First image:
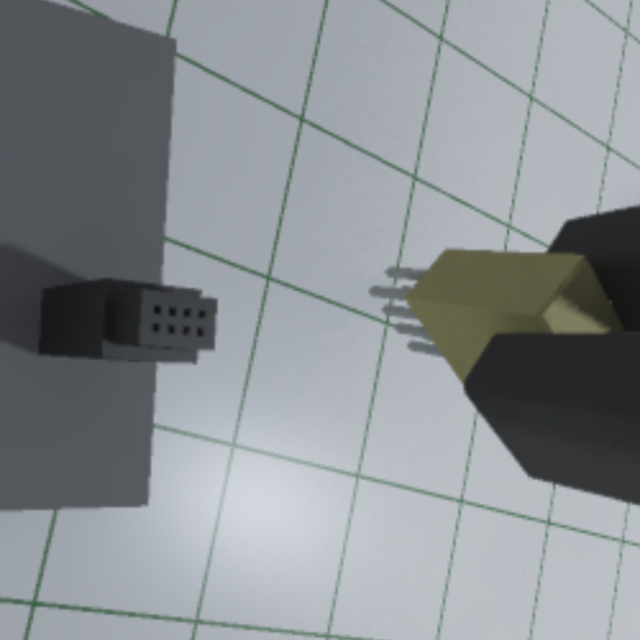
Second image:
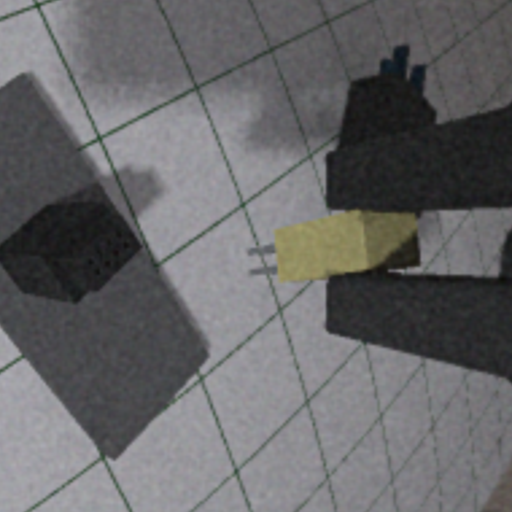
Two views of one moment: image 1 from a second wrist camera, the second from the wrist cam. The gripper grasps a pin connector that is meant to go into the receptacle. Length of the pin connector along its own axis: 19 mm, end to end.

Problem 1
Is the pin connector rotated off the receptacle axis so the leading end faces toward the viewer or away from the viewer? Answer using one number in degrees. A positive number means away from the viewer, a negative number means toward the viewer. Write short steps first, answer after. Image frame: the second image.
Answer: If it were straight, the pin connector would be seen about 48° from end-on
It's seen about 45° from end-on
Its tail end leans 48 - 45 = 3° toward the viewer, so its leading end points away from the viewer
=> +3
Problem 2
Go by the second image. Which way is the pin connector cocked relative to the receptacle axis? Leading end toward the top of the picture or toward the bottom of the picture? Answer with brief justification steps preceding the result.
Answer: Leading end at [271, 261]
10 mm back along its center line: [329, 251]
If it were straight, that would be at [333, 265]
The difference has a component of 13.9 px toward the top of the picture
At about 8.67 px/mm, that's 13.9 / 8.67 = 1.6 mm
Its tail end leans asin(1.6 / 10) = 9° that way, so its leading end points toward the bottom of the picture
=> Down
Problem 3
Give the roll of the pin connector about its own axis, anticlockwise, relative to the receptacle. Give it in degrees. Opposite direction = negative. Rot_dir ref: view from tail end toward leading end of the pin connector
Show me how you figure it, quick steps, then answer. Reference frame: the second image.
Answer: Across its leading end, its midline runs from [270, 249] to [273, 274]
Matched to the receptacle, that would run from [265, 252] to [278, 271]
So it's rolled about 39° clockwise
=> -39
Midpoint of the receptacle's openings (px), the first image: [179, 320]
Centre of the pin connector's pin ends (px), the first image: [399, 309]
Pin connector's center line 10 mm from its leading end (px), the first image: [487, 322]
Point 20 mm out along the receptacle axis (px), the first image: [271, 316]
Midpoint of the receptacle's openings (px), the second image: [109, 253]
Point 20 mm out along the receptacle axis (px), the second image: [179, 257]
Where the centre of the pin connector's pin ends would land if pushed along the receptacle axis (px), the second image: [109, 252]
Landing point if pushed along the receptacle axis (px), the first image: [179, 320]
